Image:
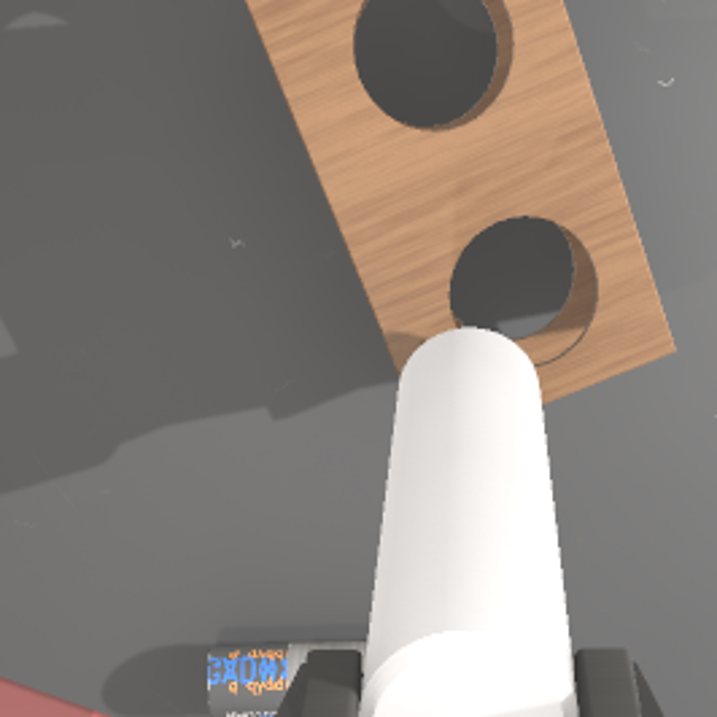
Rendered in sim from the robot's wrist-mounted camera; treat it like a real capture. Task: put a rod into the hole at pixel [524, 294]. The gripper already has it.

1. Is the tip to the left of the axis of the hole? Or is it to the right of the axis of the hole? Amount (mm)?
left, 12 mm
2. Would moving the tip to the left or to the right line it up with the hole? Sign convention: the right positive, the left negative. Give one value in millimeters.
12
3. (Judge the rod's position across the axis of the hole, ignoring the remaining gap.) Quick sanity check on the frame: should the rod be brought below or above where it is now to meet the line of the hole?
Above
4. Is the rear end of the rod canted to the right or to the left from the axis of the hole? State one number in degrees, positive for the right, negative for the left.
-4
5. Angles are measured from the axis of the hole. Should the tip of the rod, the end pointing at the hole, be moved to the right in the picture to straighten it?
No
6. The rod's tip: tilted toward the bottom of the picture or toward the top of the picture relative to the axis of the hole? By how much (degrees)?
up, 10°
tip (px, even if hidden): (469, 391)
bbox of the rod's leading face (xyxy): [408, 334, 529, 446]
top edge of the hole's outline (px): (525, 216)
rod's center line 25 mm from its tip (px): (468, 441)
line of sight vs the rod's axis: 23°
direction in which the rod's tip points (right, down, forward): [0.01, -0.53, 0.85]
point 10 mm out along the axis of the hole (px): (529, 301)
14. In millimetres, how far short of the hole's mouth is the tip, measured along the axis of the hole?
Hard to tell when looking along the axis: about 0 to 18 mm. A side view would settle it.
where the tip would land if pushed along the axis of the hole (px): (467, 386)
